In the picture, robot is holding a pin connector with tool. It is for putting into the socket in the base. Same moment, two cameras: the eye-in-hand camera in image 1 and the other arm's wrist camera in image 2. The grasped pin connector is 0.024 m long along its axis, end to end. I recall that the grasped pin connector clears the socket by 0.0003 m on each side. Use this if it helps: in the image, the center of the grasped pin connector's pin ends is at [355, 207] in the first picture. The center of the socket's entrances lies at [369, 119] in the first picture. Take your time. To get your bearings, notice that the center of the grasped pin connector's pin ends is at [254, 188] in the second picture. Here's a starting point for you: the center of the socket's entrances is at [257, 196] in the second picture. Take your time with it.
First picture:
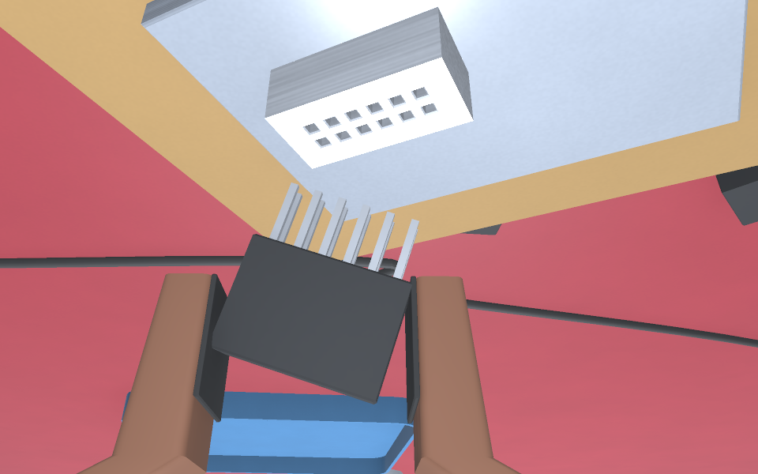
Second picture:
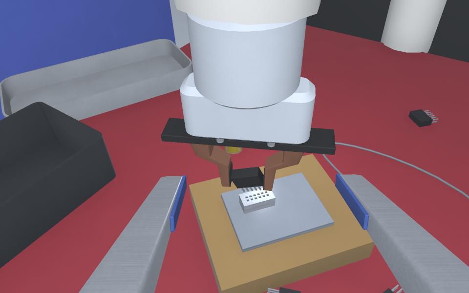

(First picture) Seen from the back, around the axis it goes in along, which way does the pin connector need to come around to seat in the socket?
Counterclockwise
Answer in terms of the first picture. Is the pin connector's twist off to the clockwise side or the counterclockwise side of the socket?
clockwise
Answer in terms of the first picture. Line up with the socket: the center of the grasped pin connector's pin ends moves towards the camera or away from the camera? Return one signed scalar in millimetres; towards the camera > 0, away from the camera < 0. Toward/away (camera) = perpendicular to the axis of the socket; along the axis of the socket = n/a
3.5
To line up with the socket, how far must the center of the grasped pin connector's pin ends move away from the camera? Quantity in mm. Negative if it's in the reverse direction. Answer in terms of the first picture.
-3.5
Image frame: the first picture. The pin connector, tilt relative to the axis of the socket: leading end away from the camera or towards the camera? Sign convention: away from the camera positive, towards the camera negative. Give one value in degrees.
-13
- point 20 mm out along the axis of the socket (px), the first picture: [367, 237]
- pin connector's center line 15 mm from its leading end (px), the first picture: [319, 307]
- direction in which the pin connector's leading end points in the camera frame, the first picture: [0.31, -0.91, 0.29]
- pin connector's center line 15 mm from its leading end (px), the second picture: [248, 178]
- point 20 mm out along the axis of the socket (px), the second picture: [257, 179]
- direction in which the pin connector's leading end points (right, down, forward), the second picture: [0.36, 0.58, 0.73]
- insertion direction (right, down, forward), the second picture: [0.03, 0.75, 0.66]
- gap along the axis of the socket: 13.2 mm
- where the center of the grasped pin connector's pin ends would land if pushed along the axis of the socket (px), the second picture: [254, 199]
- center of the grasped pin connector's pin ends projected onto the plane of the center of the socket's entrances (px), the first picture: [357, 134]
